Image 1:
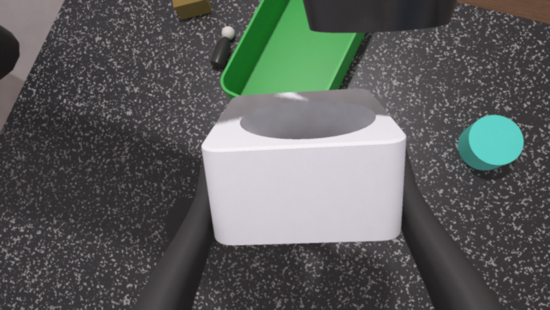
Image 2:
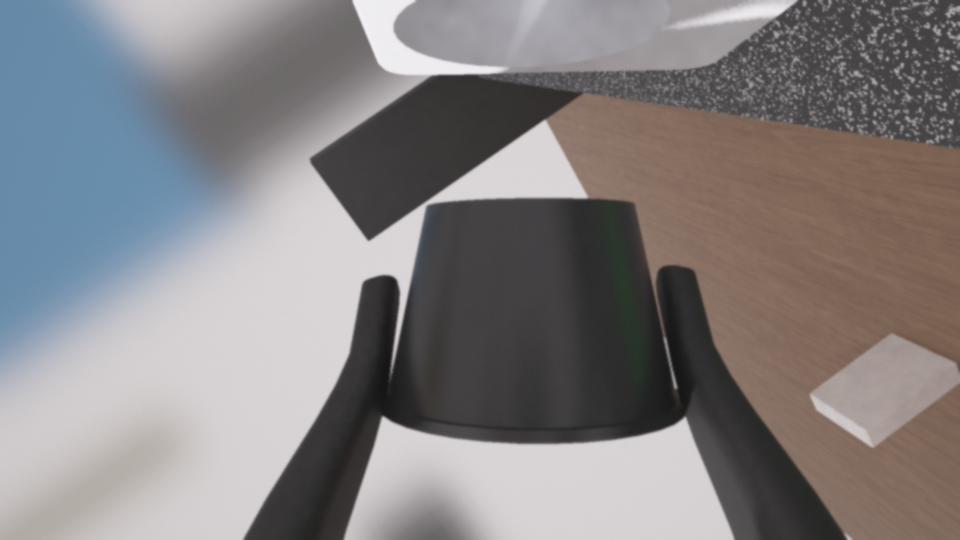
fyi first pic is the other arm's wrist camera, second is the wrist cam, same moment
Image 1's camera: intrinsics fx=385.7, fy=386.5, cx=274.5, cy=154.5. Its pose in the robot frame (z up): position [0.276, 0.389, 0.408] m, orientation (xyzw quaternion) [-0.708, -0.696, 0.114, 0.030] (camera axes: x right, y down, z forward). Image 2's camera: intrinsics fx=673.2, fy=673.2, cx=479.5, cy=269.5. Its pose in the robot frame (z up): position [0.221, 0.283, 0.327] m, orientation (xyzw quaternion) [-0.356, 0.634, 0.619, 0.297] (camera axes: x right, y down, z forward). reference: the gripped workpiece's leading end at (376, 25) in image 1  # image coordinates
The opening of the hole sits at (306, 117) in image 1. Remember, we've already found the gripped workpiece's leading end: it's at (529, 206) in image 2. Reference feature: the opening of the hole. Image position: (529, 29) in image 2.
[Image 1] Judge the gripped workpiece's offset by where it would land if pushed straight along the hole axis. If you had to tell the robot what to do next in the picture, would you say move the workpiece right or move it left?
I'd say move it left.
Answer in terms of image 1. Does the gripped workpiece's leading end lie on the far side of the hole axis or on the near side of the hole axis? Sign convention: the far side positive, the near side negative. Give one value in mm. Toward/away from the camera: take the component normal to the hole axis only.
4
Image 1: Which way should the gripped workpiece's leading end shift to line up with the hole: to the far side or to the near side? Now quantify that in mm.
Near side, 4 mm
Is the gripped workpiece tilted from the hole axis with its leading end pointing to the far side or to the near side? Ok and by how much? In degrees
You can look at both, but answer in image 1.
Far side, 1°
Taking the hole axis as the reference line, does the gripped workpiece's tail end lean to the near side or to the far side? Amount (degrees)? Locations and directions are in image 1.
Near side, 1°
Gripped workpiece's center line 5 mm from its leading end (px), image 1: (377, 6)
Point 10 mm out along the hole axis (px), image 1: (305, 84)
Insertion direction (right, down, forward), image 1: [0.07, 0.93, 0.36]
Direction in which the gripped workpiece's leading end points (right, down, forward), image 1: [0.07, 0.92, 0.39]
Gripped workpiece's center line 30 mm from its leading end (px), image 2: (529, 368)
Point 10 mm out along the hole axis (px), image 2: (531, 95)
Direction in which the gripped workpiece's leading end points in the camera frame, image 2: [0.00, -1.00, -0.02]
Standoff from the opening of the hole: 25 mm
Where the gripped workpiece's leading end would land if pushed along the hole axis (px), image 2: (525, 67)
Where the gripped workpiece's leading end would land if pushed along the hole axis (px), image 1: (374, 111)
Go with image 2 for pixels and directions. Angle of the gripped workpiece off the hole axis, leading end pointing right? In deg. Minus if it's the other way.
1
